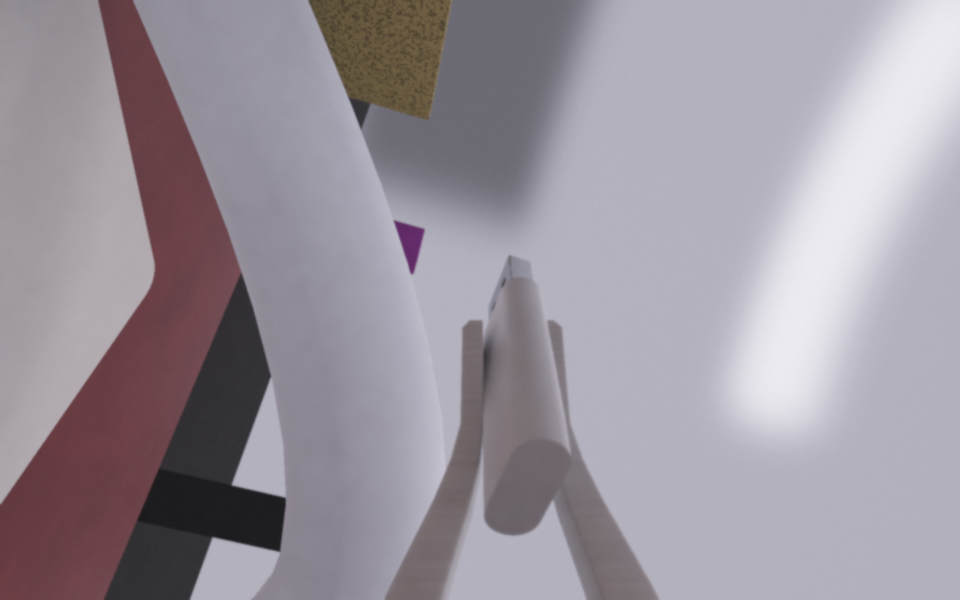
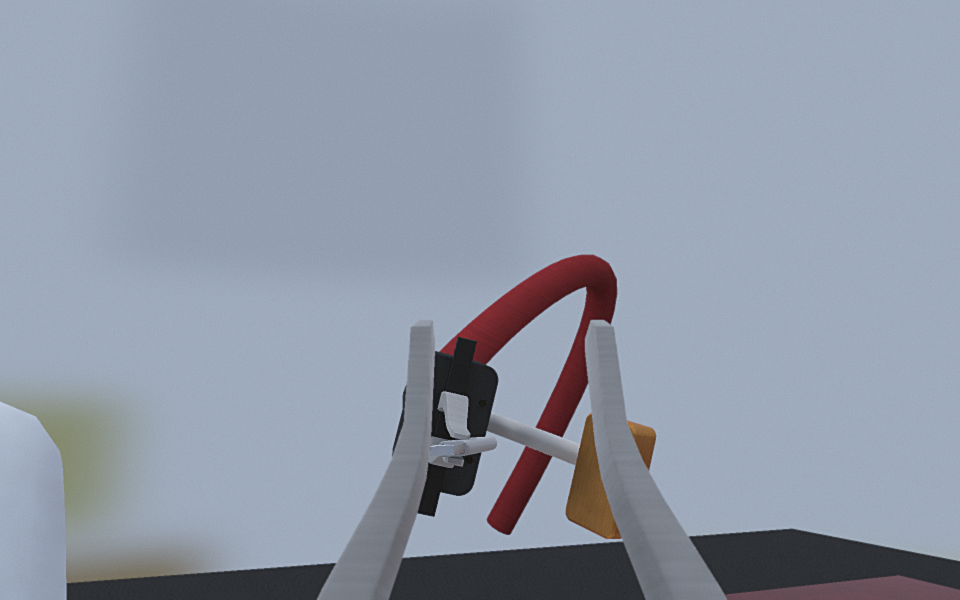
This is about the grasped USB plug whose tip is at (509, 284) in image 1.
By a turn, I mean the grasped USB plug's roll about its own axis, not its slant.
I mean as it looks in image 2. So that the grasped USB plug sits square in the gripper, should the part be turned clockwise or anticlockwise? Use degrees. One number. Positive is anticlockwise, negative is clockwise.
-18.7
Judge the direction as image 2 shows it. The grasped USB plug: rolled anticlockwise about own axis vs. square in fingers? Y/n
yes
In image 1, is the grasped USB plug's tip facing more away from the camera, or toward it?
away
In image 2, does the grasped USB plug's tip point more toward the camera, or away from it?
toward
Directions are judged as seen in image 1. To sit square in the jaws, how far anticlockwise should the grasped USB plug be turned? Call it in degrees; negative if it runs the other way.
18.7
